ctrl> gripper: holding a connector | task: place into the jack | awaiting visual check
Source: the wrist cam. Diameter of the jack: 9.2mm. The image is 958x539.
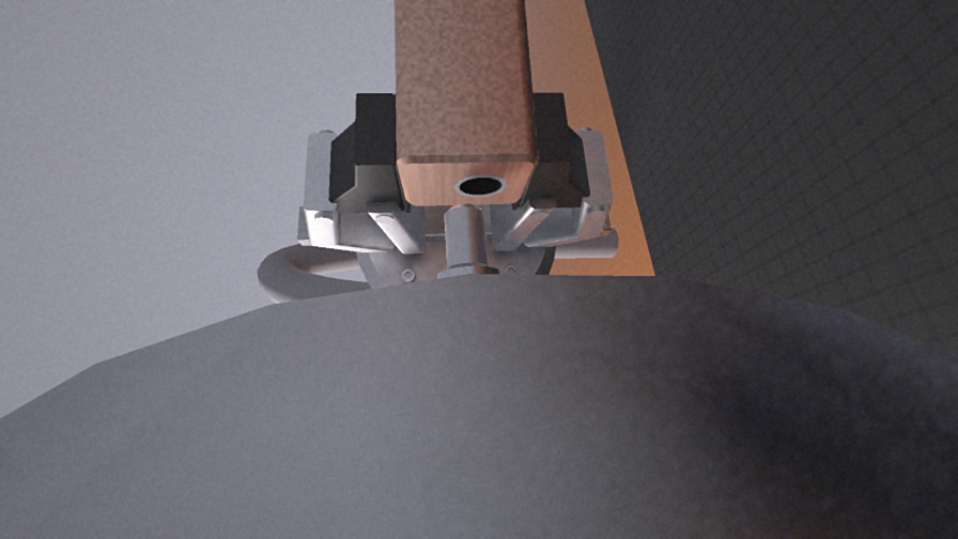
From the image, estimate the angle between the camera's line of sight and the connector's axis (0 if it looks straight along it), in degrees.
67

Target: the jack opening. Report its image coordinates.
(480, 186)

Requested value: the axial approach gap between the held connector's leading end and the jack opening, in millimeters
5.1

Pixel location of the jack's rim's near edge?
(480, 177)

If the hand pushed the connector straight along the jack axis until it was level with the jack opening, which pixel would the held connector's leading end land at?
(462, 186)

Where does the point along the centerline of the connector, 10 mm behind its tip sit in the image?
(467, 255)

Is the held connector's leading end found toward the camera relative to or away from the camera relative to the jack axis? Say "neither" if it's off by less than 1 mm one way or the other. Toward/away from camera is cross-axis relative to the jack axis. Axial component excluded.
neither

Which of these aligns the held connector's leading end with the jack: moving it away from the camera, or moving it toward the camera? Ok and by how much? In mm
0.5 mm away

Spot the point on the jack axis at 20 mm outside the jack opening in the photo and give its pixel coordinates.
(485, 278)

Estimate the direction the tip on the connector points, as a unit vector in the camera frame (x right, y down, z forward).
[-0.07, -0.97, 0.23]

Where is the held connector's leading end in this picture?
(463, 209)
